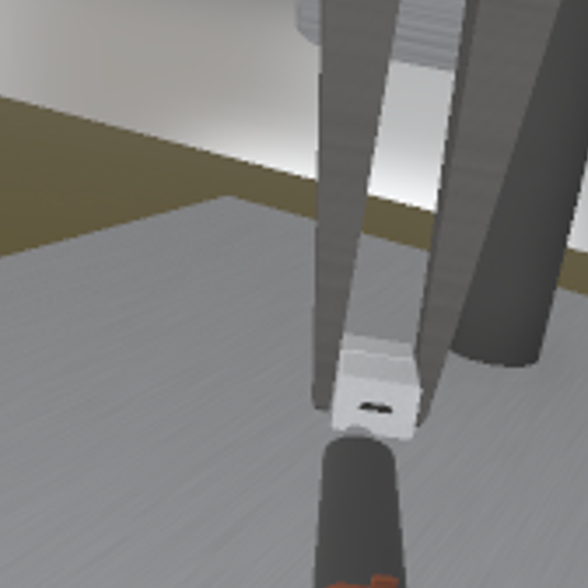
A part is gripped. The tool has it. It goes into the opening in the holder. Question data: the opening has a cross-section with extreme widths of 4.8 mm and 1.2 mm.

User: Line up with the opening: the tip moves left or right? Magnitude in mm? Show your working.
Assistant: Tip at (358, 426), opening at (376, 407)
Gap along the axis ≈ 8.0 mm
Pushed straight in, it lands at (358, 407)
Its miss has a component of 17.3 px left
Scale that way ≈ 7.23 px/mm
Offset = 17.3 / 7.23 = 2.4 mm
Final answer: Right, 2.4 mm
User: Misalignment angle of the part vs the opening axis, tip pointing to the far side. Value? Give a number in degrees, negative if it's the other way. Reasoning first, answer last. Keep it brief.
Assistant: If it were straight, the part would be seen about 19° from end-on
It's seen about 19° from end-on
Its rear end leans 19 - 19 = 0°
Final answer: 0
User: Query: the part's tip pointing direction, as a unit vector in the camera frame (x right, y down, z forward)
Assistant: [0.00, -0.28, 0.96]
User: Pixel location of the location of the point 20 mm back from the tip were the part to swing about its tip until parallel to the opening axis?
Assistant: (359, 484)
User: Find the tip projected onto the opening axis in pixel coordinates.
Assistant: (377, 426)
